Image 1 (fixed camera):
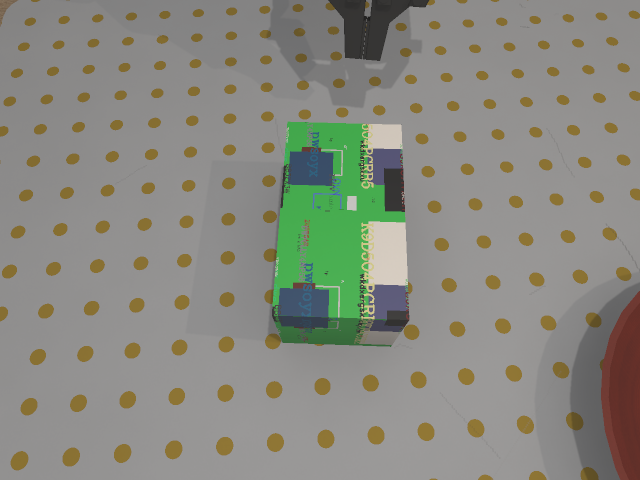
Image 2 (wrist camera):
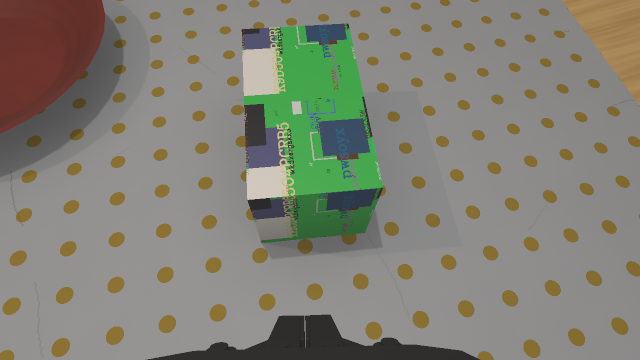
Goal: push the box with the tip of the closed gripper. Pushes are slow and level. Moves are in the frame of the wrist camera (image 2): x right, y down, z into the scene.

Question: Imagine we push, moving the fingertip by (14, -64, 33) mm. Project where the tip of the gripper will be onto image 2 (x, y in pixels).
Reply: (343, 143)

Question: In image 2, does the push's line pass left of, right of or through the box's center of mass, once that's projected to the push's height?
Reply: Right of it

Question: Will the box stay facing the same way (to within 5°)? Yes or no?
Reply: No
